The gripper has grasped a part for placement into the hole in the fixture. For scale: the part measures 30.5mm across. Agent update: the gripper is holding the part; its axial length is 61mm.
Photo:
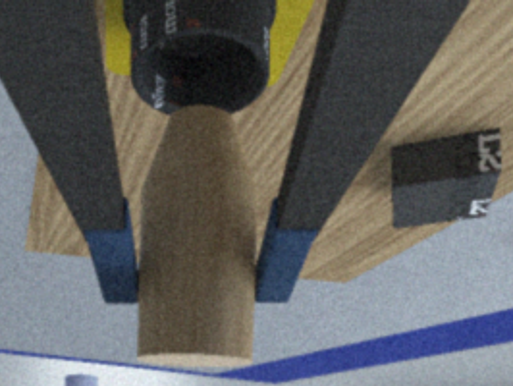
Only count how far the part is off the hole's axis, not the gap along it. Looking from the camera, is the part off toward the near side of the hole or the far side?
Near side

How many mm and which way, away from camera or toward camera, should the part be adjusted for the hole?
5.4 mm away from the camera.

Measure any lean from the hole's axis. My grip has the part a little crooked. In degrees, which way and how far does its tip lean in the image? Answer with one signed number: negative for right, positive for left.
-2°

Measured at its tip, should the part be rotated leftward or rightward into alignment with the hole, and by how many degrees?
Leftward, 2°

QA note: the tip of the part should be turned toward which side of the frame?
Left

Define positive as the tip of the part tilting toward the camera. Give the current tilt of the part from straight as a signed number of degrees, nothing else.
4
